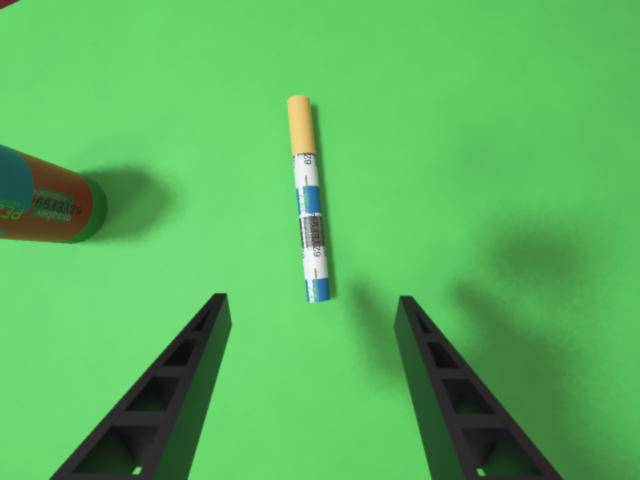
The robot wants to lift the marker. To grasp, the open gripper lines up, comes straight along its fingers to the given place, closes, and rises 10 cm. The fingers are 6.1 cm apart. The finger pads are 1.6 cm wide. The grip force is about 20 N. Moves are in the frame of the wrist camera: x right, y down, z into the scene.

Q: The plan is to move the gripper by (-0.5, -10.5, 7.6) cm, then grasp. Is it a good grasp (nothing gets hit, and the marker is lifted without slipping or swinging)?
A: No

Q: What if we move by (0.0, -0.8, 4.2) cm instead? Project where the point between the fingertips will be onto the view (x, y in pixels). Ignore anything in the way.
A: (315, 276)

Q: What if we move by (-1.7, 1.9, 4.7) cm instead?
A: (282, 327)

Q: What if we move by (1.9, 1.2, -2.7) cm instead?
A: (378, 375)

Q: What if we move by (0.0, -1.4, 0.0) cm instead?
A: (313, 272)

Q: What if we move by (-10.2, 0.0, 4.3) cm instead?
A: (112, 291)

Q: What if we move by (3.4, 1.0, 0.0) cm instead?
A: (407, 336)

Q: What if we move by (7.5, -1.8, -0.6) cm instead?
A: (528, 261)
